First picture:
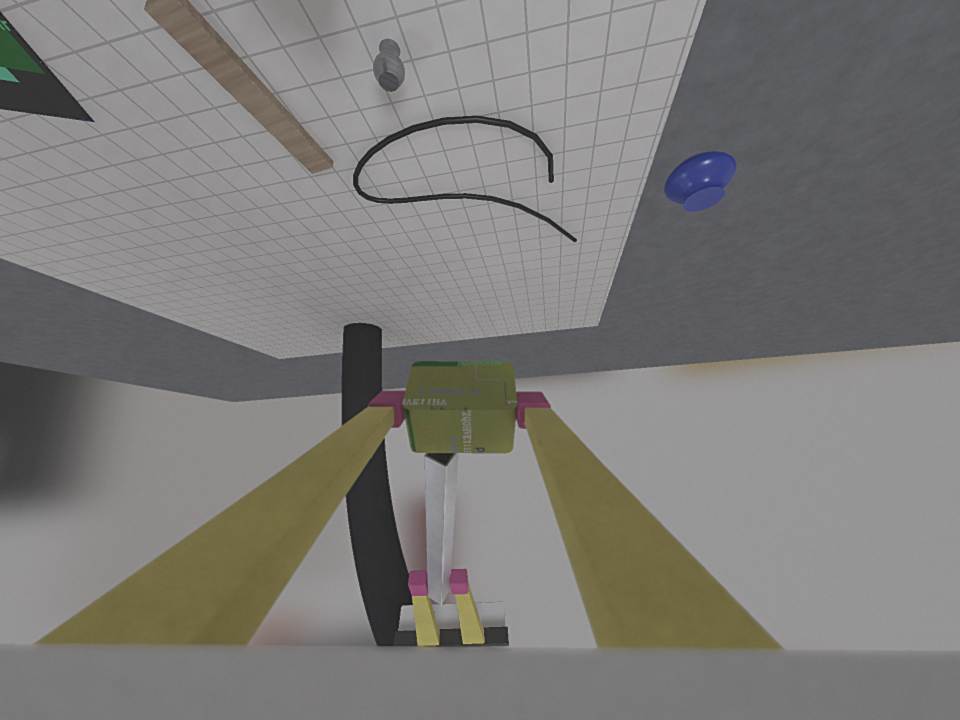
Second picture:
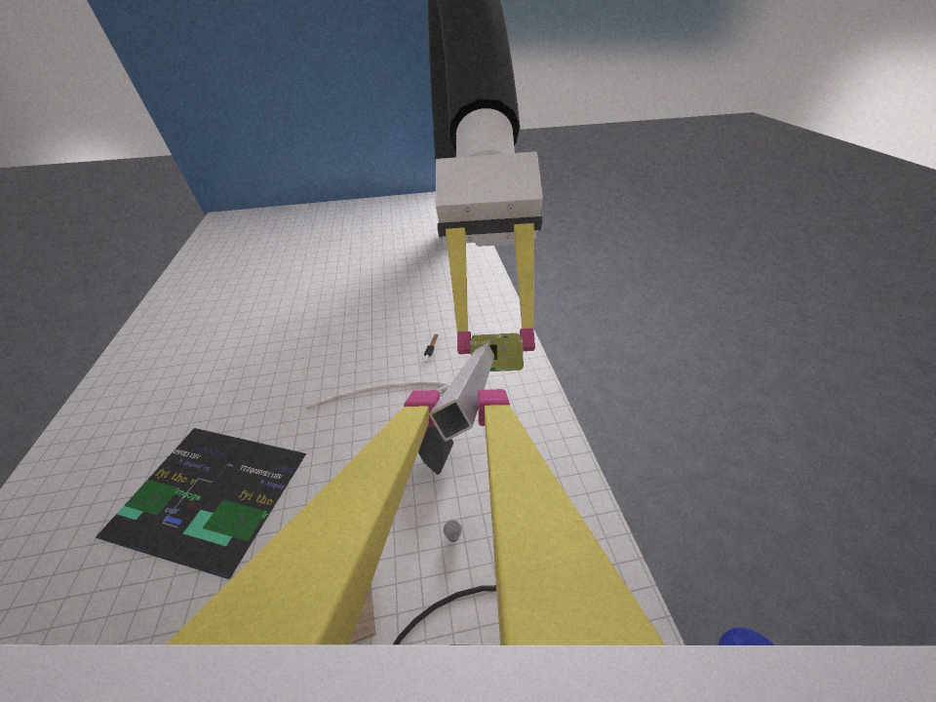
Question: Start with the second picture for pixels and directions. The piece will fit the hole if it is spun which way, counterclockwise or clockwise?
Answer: clockwise

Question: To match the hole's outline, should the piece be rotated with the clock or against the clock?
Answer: with

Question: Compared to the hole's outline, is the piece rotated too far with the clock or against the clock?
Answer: against

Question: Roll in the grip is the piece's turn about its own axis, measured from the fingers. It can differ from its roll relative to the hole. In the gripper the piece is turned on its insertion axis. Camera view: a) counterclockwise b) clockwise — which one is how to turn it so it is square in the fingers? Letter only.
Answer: b

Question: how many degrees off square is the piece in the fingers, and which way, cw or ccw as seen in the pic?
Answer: 28.9° ccw

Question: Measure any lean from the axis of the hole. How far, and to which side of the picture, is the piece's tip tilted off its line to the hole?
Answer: 4.3° to the right

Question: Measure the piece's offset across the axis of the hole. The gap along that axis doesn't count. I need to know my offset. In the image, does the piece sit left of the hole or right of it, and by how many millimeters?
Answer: Left of it, 3.5 mm

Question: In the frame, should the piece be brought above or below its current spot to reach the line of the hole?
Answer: Below

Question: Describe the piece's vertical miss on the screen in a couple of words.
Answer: Too far up

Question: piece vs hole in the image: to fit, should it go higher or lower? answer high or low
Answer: low
